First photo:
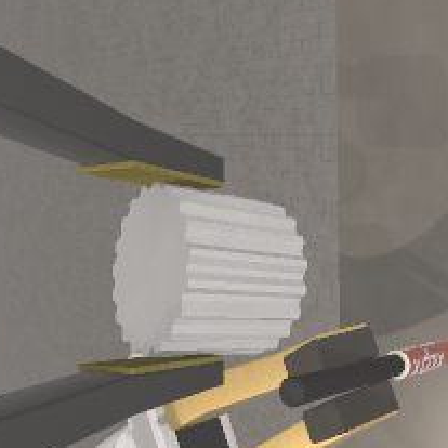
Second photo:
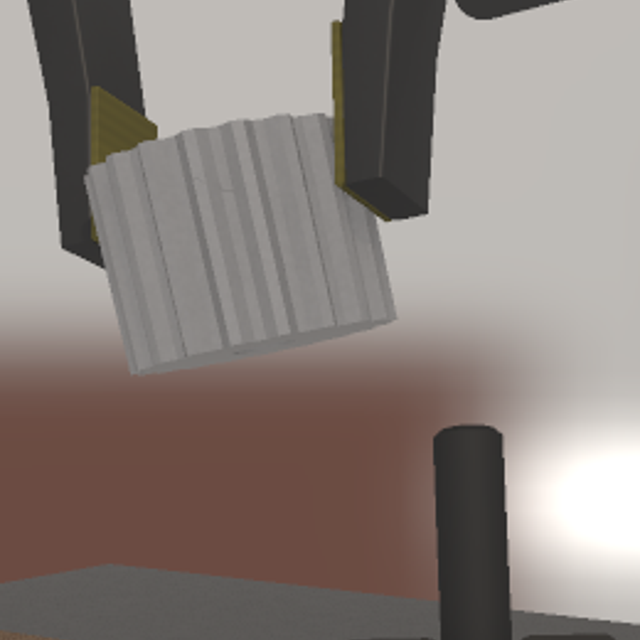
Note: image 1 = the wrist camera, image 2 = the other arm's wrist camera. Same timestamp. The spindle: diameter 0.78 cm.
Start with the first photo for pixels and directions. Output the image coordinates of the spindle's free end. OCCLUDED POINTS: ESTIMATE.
(289,392)
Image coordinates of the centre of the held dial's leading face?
(261,277)
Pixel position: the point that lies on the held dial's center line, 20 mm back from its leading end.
(168,270)
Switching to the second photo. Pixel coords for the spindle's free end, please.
(467,431)
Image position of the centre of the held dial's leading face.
(265,347)
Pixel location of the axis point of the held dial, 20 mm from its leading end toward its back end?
(228,183)
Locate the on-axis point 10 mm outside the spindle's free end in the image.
(463,344)
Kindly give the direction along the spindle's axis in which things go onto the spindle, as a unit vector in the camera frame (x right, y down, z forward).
[0.04, 0.99, -0.13]
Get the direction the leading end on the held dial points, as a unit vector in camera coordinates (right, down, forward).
[0.21, 0.97, 0.13]
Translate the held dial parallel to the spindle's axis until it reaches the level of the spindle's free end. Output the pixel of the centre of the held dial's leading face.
(268,469)
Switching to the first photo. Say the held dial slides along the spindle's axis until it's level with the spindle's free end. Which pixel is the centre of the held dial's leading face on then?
(305,279)
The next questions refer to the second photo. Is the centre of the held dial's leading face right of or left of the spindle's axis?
left
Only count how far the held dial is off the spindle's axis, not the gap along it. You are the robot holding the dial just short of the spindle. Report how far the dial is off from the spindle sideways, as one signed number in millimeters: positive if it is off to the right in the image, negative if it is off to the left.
-23.3 mm
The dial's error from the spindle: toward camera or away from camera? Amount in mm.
Away from camera, 16.8 mm.
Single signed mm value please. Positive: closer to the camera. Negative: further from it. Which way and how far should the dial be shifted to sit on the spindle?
16.8
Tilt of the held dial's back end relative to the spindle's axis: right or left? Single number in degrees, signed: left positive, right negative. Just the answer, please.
+10
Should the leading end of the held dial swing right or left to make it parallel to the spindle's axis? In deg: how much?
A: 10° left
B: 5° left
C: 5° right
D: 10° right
A
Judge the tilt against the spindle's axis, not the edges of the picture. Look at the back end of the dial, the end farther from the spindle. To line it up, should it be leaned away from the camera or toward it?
Away
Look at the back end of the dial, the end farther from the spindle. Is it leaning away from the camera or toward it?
Toward it
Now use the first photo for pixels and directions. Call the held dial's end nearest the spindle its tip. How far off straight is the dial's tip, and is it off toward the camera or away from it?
17°, toward the camera
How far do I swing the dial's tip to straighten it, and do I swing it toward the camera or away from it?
17°, away from the camera
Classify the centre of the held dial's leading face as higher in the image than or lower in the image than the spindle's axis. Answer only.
higher
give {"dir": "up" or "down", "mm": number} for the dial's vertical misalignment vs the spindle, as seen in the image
{"dir": "up", "mm": 27.5}
